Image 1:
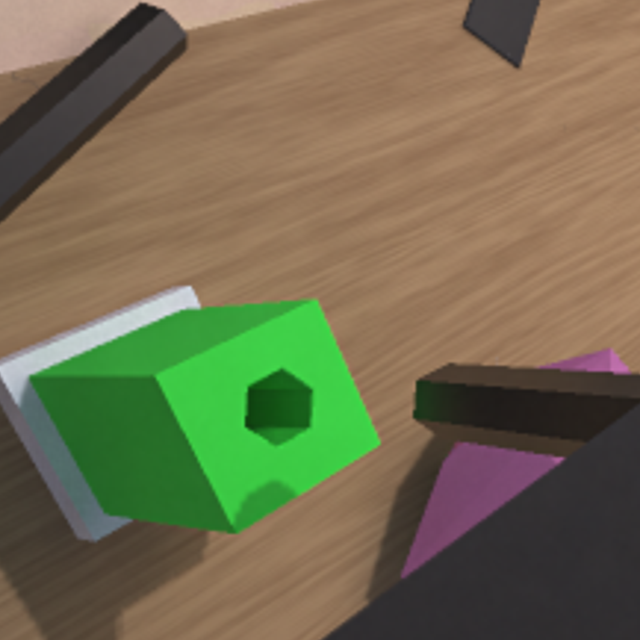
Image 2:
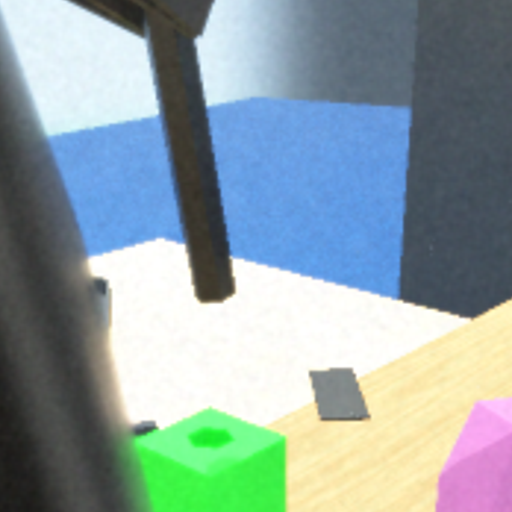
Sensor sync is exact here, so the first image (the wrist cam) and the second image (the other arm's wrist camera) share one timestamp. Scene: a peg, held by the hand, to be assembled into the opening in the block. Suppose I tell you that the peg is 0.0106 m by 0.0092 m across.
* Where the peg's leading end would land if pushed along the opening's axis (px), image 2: [218, 433]
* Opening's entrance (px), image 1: [280, 407]
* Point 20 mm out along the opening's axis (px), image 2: [208, 364]
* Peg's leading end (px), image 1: [445, 401]
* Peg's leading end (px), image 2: [215, 295]

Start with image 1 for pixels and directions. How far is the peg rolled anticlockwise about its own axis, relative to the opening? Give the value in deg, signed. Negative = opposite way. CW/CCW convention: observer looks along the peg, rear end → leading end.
0

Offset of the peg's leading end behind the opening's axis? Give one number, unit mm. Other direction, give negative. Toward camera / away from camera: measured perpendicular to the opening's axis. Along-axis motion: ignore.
2.7
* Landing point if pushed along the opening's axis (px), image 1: [296, 398]
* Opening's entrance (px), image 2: [210, 437]

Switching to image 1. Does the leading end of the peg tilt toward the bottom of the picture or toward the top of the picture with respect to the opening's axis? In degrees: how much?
3° up

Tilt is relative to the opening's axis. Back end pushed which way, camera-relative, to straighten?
Away from the camera.

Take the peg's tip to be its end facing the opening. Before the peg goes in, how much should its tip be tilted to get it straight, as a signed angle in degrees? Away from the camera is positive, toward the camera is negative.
-9°
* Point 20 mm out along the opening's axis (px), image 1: [356, 409]

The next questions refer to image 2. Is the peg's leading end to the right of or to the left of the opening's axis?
Right

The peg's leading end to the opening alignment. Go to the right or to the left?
Left

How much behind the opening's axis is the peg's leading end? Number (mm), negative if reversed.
2.2

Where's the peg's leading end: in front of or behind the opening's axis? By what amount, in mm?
2.2 mm behind
